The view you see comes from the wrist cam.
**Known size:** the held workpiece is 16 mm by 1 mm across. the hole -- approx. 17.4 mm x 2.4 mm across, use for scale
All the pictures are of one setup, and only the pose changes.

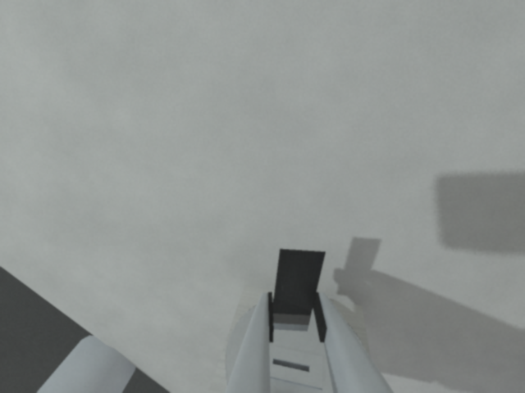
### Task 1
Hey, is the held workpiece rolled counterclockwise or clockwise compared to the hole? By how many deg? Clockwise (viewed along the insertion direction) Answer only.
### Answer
10° counterclockwise

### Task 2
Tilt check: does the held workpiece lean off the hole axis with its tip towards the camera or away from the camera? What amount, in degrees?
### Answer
1° towards
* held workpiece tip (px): (288, 329)
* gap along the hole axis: 26 mm

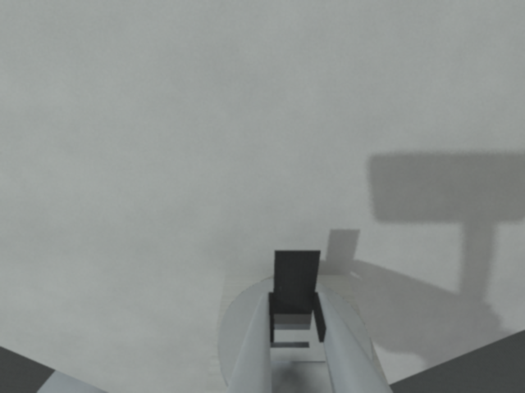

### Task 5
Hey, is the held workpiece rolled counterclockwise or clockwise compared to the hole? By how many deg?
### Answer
0°

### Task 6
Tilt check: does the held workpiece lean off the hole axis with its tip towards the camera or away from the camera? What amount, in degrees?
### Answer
0°
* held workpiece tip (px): (291, 329)
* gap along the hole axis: 11 mm

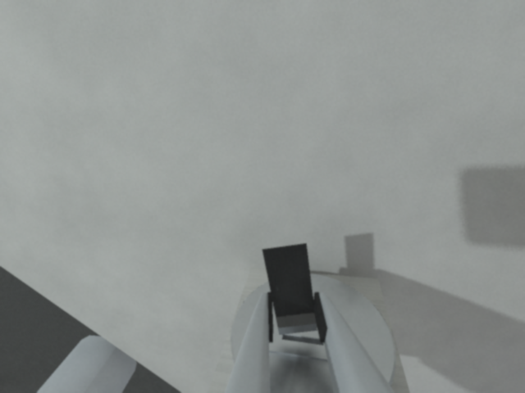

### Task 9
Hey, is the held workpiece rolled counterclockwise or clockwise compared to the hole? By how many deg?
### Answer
11° counterclockwise

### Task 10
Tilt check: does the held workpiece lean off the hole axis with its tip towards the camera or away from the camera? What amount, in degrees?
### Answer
3° towards
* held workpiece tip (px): (297, 331)
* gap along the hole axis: 6 mm

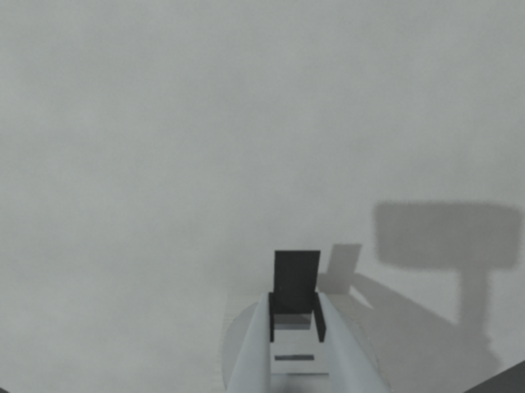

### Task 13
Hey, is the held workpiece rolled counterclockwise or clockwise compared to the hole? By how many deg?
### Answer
1° clockwise

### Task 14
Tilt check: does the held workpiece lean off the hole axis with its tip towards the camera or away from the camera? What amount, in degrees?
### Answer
9° away
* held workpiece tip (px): (291, 329)
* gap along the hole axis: 15 mm

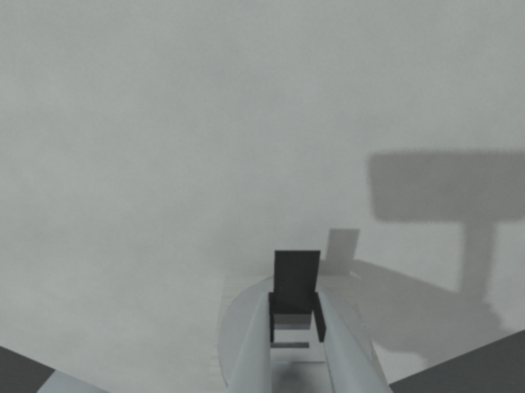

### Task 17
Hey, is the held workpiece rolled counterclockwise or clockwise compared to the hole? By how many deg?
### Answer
0°

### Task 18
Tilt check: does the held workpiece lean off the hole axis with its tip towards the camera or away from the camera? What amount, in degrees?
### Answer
0°
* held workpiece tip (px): (291, 329)
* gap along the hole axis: 11 mm

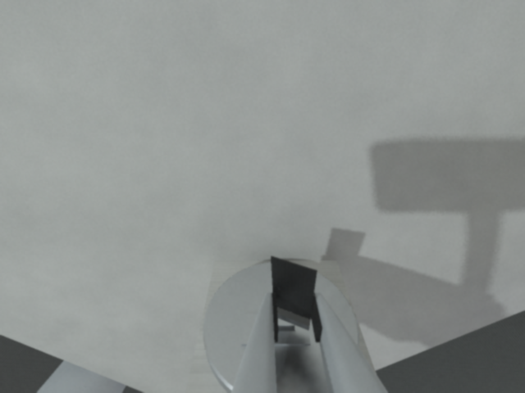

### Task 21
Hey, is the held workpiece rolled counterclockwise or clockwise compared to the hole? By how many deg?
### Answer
24° clockwise

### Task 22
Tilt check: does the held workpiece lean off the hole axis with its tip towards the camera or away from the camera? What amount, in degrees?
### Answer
9° away
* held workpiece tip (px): (291, 322)
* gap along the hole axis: 4 mm

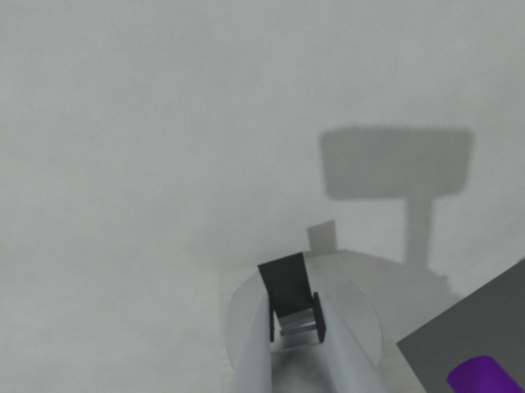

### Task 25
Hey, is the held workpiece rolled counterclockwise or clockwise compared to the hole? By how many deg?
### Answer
0°

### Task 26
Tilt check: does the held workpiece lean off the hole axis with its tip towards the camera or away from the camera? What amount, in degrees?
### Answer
6° away
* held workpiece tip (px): (299, 324)
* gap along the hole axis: 3 mm

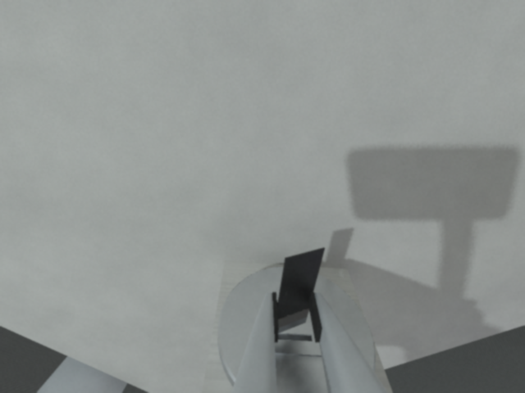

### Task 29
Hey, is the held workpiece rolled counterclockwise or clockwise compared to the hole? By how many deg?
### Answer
24° counterclockwise

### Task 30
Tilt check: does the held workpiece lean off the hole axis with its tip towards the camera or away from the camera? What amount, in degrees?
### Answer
1° towards
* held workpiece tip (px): (289, 327)
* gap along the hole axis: 5 mm
